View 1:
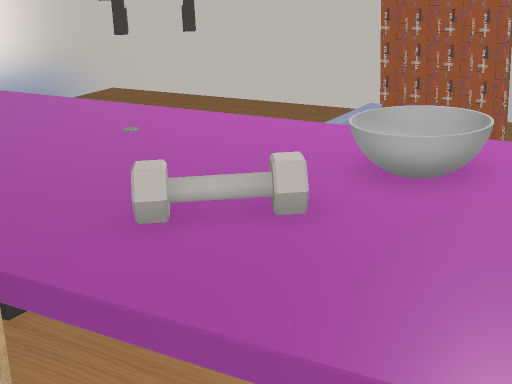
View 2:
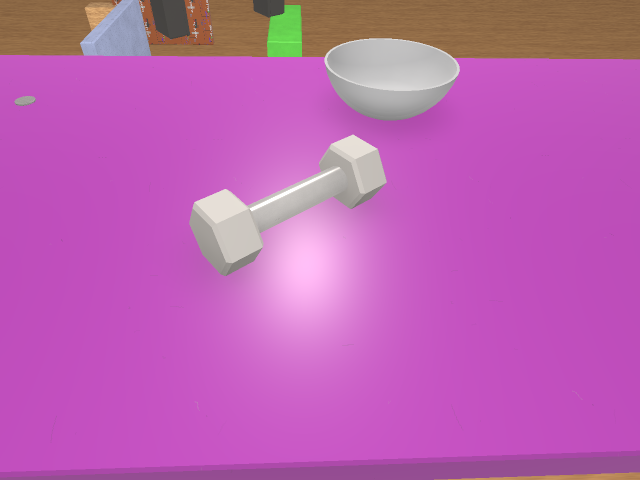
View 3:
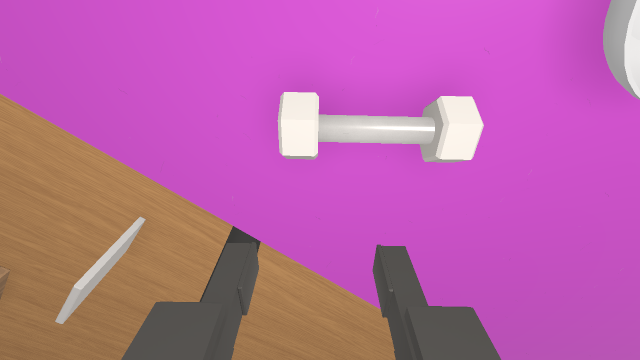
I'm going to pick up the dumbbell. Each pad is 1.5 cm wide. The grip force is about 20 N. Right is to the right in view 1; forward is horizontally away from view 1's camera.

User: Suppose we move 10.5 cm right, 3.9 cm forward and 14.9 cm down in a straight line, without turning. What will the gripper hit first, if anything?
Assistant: The dumbbell
